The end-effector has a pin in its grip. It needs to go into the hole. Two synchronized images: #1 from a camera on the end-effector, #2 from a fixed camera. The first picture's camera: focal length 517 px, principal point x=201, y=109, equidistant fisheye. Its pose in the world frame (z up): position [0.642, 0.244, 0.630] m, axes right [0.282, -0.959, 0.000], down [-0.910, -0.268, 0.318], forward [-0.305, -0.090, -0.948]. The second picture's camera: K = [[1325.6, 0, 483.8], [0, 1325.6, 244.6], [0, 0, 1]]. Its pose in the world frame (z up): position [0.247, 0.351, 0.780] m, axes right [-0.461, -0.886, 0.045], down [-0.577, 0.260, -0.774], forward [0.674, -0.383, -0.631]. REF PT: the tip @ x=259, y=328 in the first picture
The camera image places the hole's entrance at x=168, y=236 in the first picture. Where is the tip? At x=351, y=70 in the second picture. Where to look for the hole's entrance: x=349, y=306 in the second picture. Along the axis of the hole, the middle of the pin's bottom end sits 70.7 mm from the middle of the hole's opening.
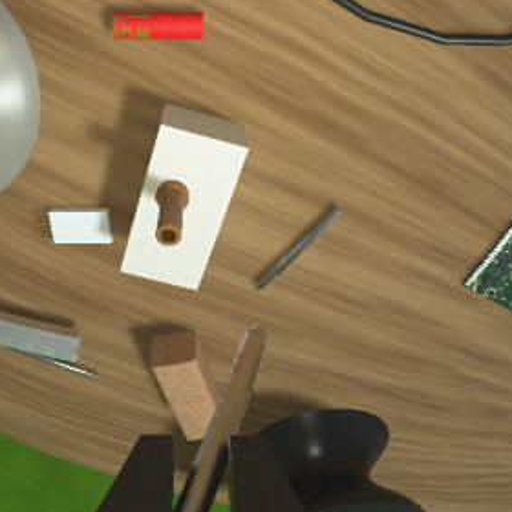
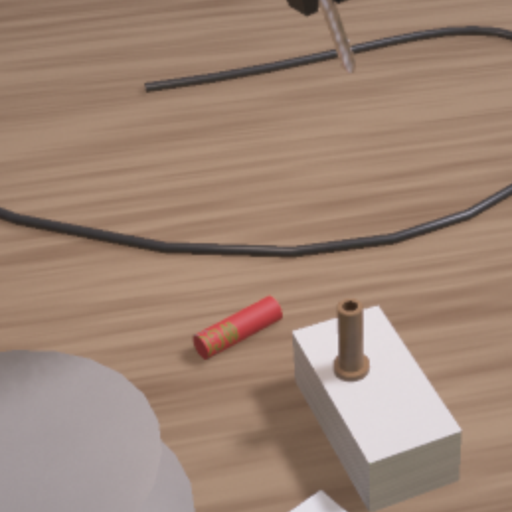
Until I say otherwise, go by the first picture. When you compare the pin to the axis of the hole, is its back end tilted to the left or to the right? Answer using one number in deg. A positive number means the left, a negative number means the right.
18
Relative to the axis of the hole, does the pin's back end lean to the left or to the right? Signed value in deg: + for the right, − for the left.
-18
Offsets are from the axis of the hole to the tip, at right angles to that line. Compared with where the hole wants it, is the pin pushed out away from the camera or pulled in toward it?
Pulled in
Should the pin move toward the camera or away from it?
away
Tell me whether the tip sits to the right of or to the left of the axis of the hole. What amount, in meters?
0.0217 m right
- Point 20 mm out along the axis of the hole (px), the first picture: x=164, y=271
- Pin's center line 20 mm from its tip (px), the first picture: x=231, y=406
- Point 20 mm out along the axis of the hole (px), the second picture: x=348, y=259
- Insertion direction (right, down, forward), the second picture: [-0.05, 0.77, 0.63]
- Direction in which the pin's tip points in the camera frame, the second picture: [0.17, 0.61, 0.77]
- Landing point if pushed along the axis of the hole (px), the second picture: x=354, y=244
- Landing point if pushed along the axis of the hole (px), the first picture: x=236, y=171
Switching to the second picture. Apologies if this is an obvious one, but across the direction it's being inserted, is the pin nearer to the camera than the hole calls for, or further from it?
further
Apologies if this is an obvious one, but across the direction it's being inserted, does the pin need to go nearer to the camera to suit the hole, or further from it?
nearer
